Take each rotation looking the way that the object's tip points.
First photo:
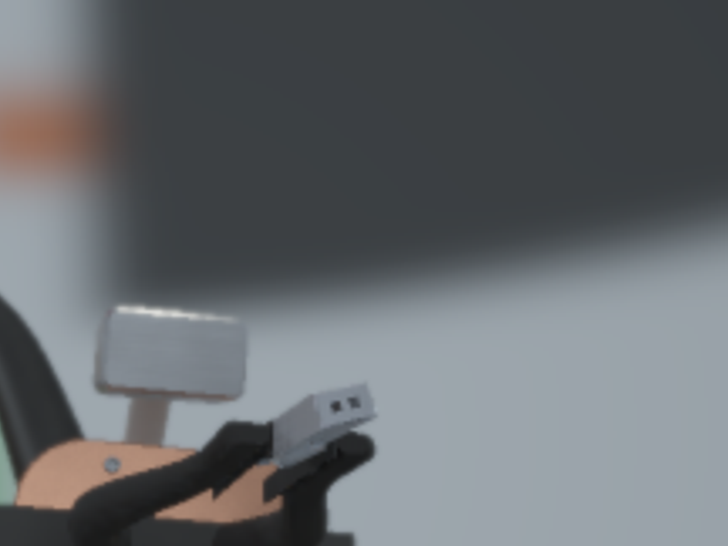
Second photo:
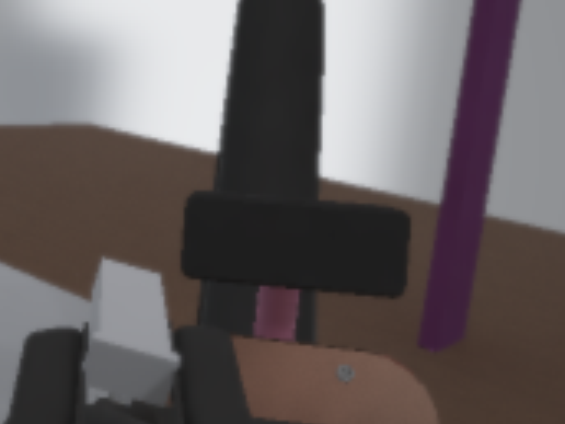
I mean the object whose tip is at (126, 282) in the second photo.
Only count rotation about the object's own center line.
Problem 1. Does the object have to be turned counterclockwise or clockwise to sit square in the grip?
Counterclockwise

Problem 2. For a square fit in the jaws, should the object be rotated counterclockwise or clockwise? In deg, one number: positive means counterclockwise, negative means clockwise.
18
